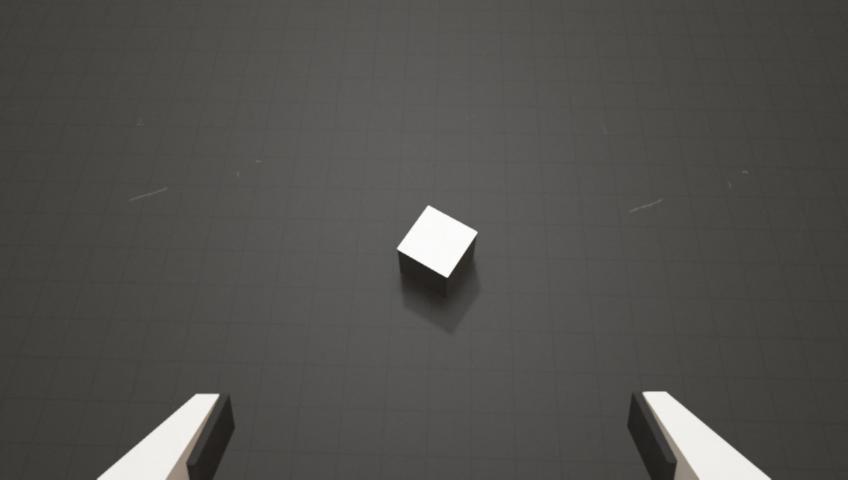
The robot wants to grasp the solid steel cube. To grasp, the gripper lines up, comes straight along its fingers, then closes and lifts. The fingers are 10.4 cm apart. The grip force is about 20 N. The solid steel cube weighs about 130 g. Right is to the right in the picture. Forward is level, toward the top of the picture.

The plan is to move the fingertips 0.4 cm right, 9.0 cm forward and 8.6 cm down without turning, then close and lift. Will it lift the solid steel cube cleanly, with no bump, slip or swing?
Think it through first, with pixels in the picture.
Open fingertips: (324, 247) and (552, 245)
Their height above the table: 1.9 cm
Way in: clear.
The fingers overlap it by 1.7 cm from their tips.
Width at the pads: 3.4 cm
Once gripped, the pads press on it about 5° from head-on.
Weight: about 130 g
Center of mass: (437, 253)
The pads can hold that.
Answer: Yes

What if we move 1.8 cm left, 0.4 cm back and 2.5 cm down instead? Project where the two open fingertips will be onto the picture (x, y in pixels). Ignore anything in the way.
(196, 441) and (546, 440)

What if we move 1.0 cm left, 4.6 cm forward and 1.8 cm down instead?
(239, 275) and (560, 273)

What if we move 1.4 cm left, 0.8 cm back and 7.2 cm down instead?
(250, 473) and (536, 472)

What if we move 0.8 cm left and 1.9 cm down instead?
(224, 423) and (582, 422)

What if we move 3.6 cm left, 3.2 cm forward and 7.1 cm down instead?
(206, 363) and (471, 361)

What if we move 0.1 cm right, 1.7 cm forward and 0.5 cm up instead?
(240, 341) and (629, 338)

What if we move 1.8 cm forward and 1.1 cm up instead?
(229, 331) and (631, 328)
